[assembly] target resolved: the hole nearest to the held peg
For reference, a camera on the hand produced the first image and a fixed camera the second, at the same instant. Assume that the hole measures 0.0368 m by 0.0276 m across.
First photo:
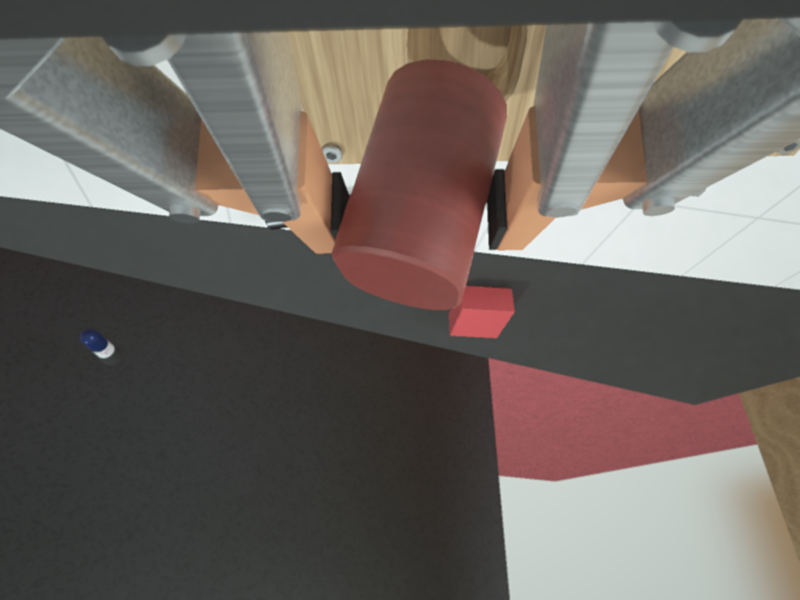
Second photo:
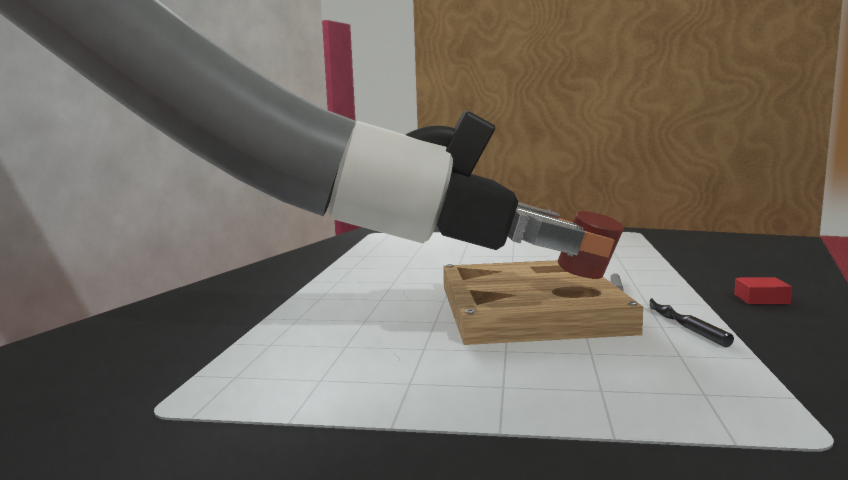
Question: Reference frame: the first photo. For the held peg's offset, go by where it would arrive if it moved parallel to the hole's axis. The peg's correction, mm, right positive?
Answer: 4.8 mm

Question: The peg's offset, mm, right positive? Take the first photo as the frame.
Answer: -4.8 mm

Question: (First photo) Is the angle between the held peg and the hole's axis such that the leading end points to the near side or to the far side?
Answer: near side

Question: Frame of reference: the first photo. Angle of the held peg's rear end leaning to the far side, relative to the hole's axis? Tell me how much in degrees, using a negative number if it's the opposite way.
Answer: 13.4

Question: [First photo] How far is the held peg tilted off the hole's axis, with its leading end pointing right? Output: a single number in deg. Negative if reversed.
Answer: 17.3

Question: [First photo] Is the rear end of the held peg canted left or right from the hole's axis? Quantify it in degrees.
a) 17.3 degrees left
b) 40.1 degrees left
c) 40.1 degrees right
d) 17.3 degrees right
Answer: a

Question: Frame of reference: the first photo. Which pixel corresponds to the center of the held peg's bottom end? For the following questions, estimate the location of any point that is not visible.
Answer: (446, 116)

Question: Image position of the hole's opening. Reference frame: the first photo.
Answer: (462, 60)

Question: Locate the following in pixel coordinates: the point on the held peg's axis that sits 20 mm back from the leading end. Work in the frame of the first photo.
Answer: (424, 193)

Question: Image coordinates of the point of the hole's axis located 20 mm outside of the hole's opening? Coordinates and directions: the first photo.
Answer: (467, 115)

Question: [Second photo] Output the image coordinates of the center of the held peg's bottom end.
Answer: (580, 268)

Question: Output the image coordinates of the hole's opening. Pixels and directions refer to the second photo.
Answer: (577, 291)

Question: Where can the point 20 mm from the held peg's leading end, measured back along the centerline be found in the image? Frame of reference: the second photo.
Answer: (589, 245)

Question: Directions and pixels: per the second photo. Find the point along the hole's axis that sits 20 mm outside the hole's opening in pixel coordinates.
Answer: (577, 266)

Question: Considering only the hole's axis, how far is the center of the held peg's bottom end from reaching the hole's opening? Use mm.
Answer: 19.5 mm

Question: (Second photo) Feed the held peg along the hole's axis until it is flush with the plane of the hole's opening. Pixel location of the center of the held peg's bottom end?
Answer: (579, 293)

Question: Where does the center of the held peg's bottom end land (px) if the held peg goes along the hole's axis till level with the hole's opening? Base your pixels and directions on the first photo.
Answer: (443, 62)

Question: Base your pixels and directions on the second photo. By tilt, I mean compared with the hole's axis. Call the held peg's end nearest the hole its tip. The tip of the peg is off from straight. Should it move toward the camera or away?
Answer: toward

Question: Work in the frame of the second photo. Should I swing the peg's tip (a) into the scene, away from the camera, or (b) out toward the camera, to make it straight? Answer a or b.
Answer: b

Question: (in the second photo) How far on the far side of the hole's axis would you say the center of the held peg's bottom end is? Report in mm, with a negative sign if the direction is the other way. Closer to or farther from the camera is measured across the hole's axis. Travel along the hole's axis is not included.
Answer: -4.4
